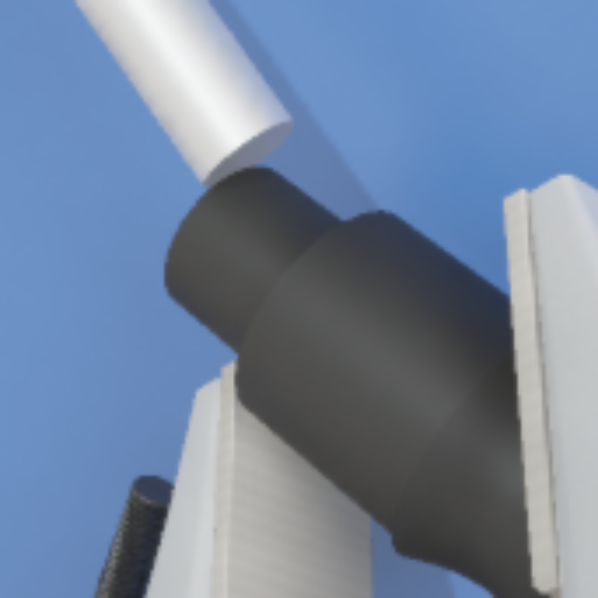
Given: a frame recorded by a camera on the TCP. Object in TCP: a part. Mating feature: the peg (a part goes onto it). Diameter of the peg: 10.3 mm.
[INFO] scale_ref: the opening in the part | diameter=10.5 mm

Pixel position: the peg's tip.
(249, 154)

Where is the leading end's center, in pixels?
(224, 235)

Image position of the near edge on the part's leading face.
(191, 205)

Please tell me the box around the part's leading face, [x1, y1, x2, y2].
[161, 164, 283, 304]

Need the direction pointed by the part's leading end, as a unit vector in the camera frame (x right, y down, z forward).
[-0.68, -0.55, 0.48]

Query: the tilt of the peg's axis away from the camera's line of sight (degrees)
77 deg

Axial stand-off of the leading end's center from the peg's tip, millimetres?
3.5 mm

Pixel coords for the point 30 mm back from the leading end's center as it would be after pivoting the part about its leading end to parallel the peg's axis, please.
(401, 490)

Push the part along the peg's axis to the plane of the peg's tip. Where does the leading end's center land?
(204, 207)

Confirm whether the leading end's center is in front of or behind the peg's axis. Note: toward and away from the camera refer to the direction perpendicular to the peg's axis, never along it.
Behind

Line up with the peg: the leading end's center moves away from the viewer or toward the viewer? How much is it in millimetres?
Toward, 7.6 mm

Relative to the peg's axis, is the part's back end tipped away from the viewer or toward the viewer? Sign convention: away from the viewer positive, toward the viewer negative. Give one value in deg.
-21

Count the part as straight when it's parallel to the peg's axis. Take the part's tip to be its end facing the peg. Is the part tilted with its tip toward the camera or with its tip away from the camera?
It's tilted 21° with its tip away from the camera.

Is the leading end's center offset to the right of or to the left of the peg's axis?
Left

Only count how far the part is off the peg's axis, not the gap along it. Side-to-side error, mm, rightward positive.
-6.3 mm
